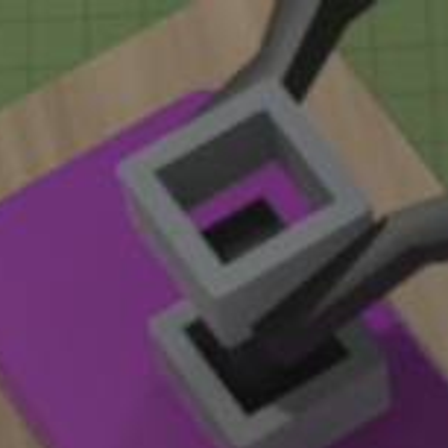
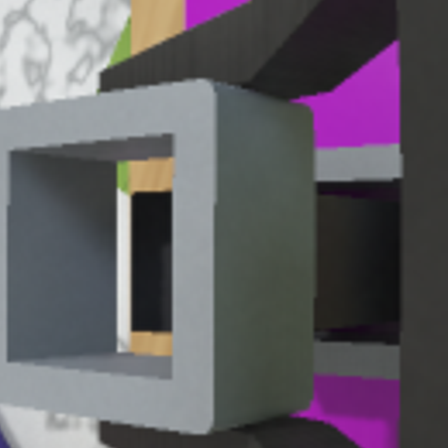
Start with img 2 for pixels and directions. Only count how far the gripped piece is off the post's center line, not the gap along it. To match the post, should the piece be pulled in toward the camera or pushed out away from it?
Pushed out

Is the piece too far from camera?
No

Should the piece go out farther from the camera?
Yes
